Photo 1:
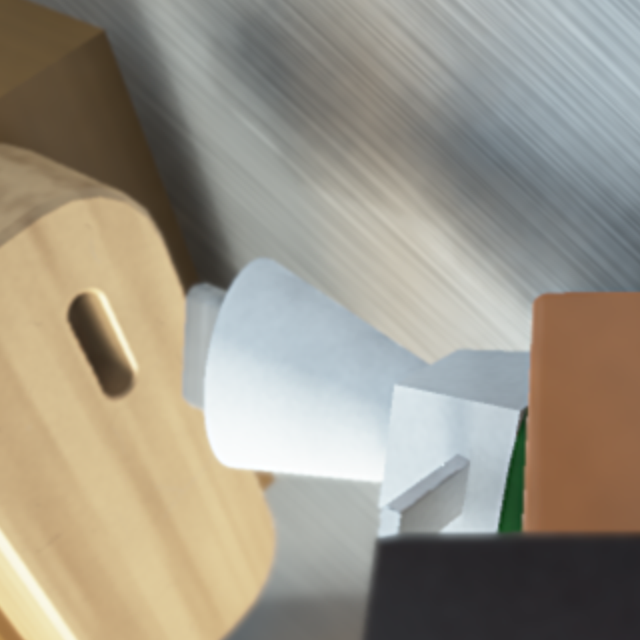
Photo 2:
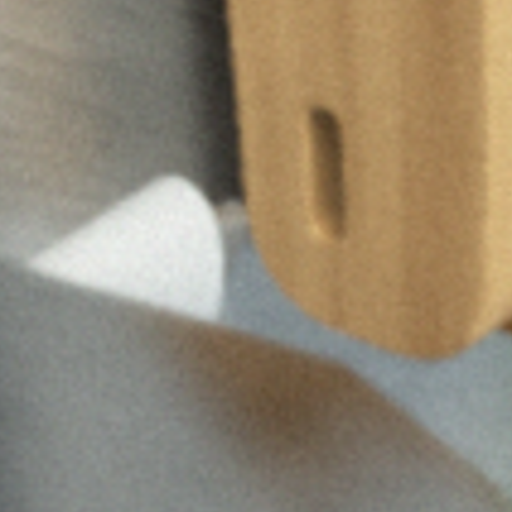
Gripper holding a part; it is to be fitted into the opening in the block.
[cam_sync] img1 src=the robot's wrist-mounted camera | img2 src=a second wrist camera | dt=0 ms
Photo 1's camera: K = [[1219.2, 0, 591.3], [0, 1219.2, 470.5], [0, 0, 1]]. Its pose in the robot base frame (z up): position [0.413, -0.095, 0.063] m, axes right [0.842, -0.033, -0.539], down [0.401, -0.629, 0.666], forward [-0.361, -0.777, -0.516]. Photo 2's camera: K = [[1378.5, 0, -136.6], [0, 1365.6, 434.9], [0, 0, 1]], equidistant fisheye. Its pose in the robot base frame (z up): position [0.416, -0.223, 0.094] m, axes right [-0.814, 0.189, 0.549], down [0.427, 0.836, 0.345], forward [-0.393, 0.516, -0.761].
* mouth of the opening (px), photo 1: (104, 346)
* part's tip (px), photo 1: (193, 344)
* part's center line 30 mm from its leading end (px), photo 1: (489, 451)
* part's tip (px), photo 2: (226, 251)
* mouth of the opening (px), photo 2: (324, 175)
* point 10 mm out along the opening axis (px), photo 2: (250, 213)
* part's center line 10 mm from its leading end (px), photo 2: (133, 286)
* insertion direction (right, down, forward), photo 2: [0.81, -0.43, 0.39]
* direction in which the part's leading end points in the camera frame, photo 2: [0.89, -0.36, 0.30]
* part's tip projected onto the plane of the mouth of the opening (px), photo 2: (306, 209)
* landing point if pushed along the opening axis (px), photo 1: (108, 301)
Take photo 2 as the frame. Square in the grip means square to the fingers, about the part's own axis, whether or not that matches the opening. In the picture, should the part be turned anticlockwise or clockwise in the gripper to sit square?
anticlockwise
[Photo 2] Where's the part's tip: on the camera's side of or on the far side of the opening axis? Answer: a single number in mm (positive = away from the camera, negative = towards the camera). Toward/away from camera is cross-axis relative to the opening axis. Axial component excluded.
4.1
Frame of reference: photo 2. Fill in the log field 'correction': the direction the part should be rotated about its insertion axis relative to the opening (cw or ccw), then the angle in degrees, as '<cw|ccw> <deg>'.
ccw 27
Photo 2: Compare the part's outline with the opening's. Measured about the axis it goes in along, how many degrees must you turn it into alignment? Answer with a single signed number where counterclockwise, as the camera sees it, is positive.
+27 degrees
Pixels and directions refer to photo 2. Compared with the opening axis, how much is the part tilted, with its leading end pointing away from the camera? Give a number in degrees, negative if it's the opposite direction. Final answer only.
-6
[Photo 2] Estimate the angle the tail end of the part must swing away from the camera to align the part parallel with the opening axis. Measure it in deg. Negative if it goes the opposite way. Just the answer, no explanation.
-6
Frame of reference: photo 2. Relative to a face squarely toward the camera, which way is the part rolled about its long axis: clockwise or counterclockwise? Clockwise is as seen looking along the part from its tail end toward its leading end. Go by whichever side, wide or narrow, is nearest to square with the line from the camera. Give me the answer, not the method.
counterclockwise
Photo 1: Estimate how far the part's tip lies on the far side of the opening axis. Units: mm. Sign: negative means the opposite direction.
-2.3
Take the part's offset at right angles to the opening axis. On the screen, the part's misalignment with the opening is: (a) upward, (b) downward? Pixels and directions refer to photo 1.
(a) upward
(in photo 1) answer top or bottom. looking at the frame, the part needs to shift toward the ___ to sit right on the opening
bottom
